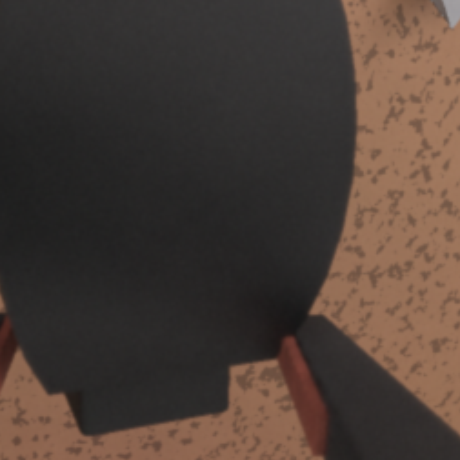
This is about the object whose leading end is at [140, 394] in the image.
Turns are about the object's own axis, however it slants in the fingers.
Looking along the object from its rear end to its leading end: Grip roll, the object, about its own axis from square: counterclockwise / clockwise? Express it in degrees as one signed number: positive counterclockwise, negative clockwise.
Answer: 18
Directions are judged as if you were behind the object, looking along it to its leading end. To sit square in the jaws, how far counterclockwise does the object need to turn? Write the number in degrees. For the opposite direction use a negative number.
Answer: -18
